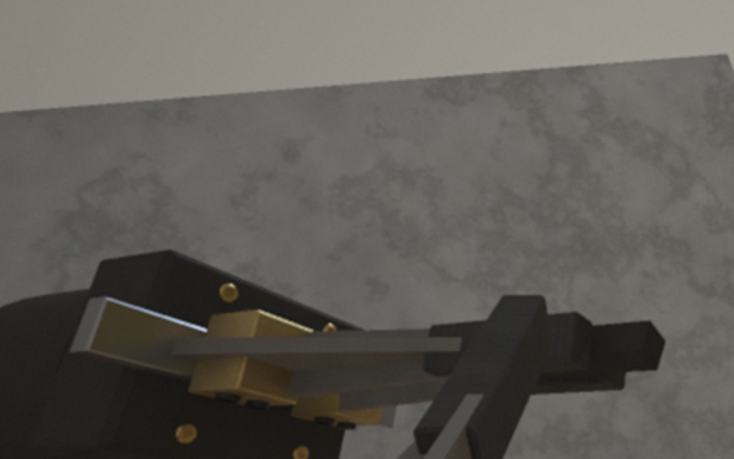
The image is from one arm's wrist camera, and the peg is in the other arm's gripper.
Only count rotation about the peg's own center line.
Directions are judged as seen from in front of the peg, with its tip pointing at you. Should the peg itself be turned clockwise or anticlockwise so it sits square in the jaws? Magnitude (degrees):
Anticlockwise, 17 deg
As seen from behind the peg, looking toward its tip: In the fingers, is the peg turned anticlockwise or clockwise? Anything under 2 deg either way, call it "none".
Anticlockwise
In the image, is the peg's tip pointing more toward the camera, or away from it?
Toward
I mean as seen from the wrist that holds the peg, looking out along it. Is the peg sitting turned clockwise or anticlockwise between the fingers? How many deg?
Anticlockwise, 17 deg
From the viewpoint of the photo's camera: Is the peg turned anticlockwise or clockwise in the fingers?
Clockwise
